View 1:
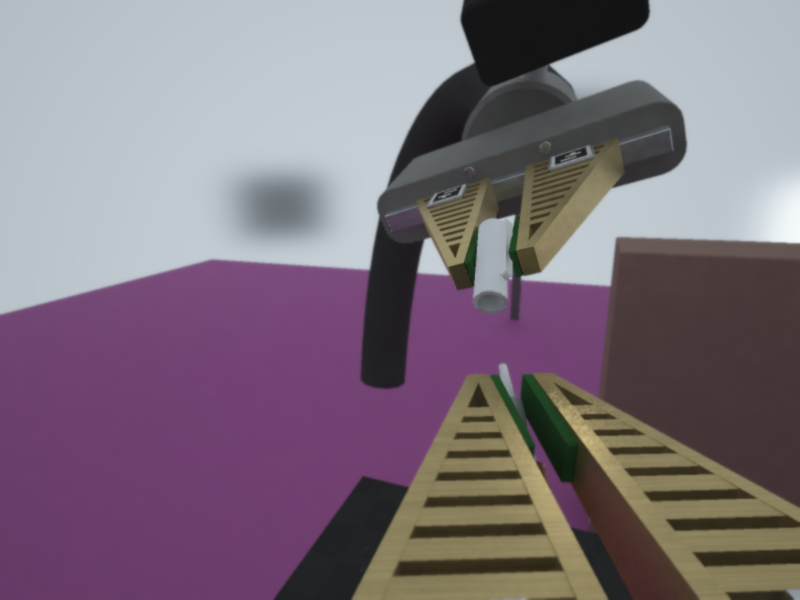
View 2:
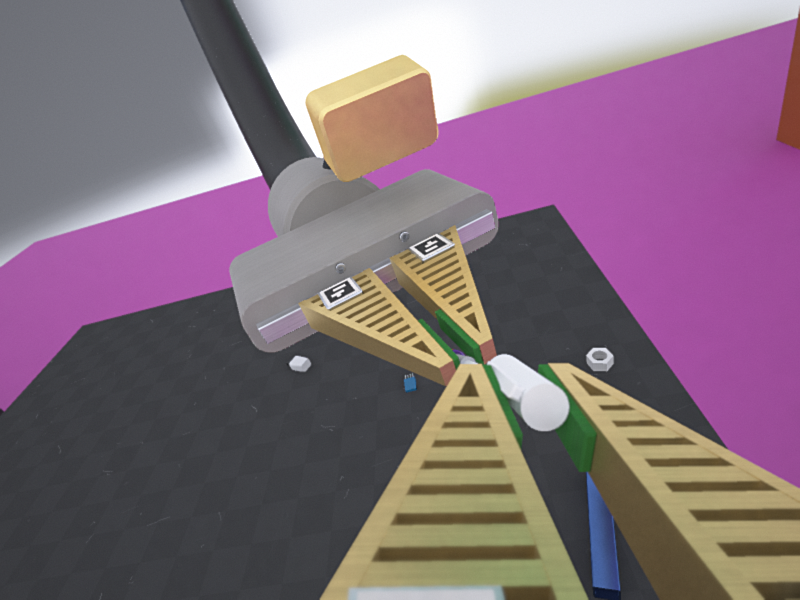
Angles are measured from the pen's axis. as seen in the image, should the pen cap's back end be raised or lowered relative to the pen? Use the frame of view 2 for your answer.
it should be raised.
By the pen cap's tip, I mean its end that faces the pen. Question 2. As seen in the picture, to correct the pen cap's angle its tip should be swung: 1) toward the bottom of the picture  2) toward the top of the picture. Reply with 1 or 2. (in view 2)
1
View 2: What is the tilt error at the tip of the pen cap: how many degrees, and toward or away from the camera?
7° away from the camera
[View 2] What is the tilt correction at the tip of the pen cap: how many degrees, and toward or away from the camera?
7° toward the camera
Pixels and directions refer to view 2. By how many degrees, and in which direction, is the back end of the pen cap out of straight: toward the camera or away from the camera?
7°, toward the camera
